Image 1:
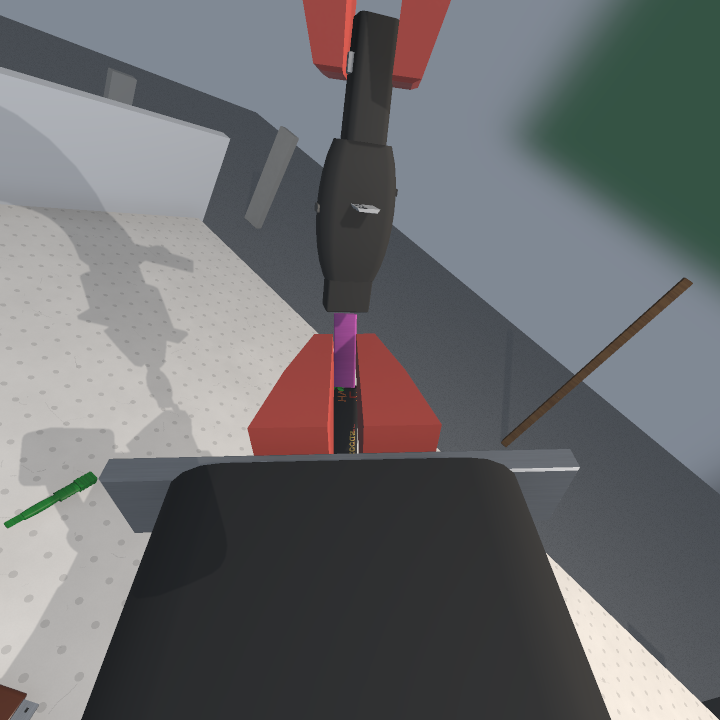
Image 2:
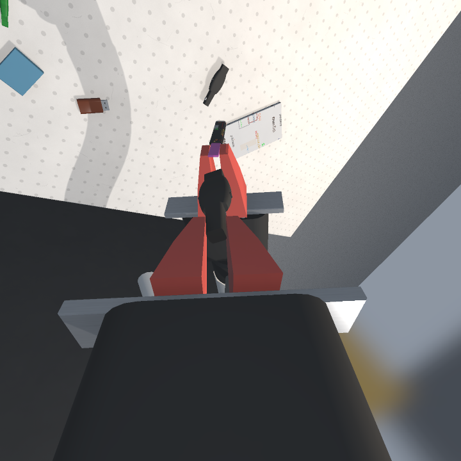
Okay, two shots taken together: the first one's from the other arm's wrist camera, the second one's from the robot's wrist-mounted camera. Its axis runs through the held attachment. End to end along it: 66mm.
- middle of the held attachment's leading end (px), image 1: (345, 308)
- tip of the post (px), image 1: (345, 313)
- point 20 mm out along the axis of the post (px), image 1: (346, 250)
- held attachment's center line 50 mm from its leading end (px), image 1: (366, 107)
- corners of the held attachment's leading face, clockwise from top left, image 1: (321, 304), (362, 304), (368, 312), (326, 312)
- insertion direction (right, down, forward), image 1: [-0.04, 0.90, 0.43]
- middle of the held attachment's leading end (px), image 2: (214, 175)
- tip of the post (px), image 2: (213, 156)
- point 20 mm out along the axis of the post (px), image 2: (210, 167)
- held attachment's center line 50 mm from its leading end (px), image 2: (215, 217)
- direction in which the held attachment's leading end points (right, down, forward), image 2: [-0.07, -0.63, 0.77]
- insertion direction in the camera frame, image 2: [0.02, -0.59, 0.80]
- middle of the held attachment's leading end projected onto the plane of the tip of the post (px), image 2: (215, 172)
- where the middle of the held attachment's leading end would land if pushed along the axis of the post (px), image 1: (344, 325)

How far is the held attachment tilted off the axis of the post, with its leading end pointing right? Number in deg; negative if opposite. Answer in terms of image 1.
-5.0

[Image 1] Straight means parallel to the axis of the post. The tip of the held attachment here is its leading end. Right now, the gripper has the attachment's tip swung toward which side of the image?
Left

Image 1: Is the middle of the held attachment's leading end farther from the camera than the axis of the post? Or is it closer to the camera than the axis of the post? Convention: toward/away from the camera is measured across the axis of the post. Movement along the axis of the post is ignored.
closer

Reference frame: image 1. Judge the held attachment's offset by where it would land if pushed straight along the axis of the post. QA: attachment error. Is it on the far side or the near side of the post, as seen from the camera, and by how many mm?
Near side, 11.4 mm

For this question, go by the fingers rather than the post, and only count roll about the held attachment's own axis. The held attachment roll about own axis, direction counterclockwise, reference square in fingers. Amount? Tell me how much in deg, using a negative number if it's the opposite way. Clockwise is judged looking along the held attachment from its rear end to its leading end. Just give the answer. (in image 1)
19.2

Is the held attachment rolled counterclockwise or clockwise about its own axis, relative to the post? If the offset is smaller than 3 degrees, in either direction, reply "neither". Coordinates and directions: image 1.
counterclockwise

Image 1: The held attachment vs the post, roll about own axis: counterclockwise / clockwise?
counterclockwise

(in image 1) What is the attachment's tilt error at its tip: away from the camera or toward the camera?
The tip is off by 3.2° away from the camera.

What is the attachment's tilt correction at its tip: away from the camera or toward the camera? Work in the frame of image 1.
The tip needs 3.2° toward the camera.
